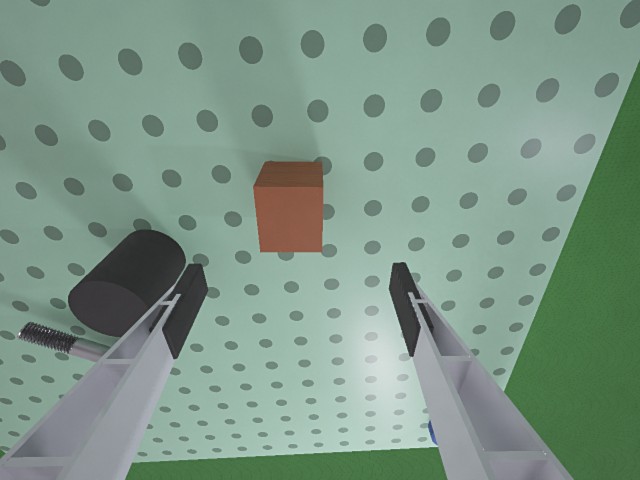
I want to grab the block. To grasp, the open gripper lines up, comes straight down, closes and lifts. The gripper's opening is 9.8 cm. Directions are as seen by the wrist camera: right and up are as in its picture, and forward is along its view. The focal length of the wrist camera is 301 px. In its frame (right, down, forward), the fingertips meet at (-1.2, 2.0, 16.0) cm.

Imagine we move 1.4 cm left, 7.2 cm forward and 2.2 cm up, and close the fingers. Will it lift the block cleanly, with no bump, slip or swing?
Yes

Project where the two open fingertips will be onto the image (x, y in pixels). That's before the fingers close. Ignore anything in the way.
(223, 236) and (350, 236)

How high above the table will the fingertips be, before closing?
4.8 cm

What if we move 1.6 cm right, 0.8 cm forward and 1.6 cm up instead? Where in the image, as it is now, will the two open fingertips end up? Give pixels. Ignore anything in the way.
(240, 247) and (415, 246)

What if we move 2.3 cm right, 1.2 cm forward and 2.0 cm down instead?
(254, 310) and (425, 308)

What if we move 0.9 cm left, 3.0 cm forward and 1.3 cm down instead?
(209, 291) and (365, 290)

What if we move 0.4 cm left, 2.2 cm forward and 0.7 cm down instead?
(213, 283) and (376, 282)

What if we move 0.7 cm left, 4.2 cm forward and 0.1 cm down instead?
(219, 271) and (365, 270)

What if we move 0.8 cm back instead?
(200, 279) and (393, 277)

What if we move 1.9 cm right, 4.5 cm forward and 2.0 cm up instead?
(258, 239) and (402, 238)

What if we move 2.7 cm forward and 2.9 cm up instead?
(222, 225) and (380, 225)
